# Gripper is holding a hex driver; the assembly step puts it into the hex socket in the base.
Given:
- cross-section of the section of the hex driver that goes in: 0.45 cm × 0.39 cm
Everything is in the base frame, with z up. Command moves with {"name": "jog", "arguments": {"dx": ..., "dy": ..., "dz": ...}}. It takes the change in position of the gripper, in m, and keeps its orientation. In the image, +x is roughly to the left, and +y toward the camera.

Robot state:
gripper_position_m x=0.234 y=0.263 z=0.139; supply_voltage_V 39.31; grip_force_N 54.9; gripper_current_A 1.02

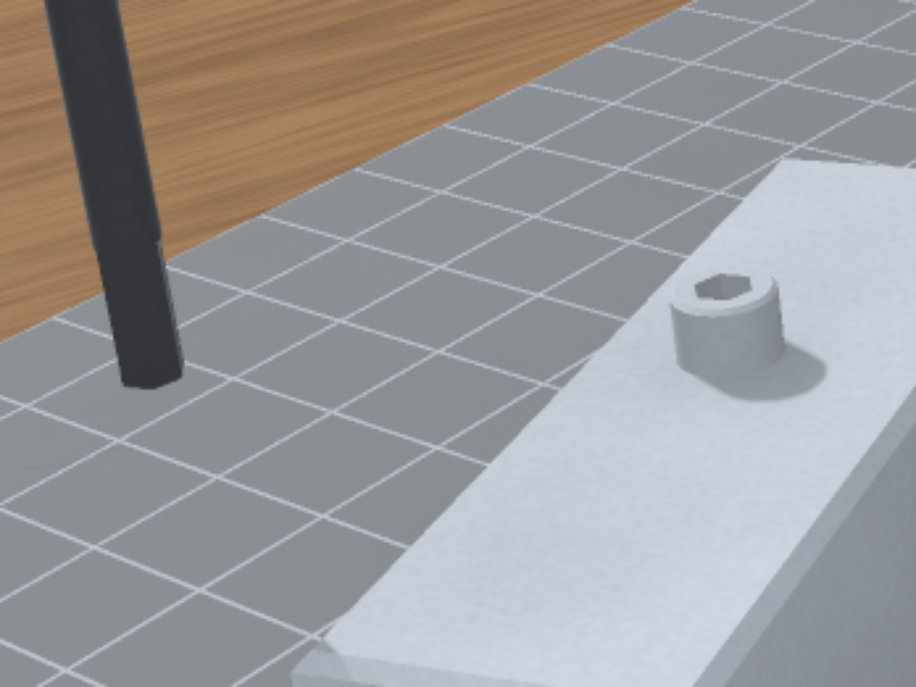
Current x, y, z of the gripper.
x=0.234 y=0.263 z=0.139
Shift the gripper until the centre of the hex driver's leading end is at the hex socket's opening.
{"name": "jog", "arguments": {"dx": -0.037, "dy": -0.021, "dz": -0.007}}
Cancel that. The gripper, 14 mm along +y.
{"name": "jog", "arguments": {"dx": 0.000, "dy": 0.014, "dz": 0.000}}
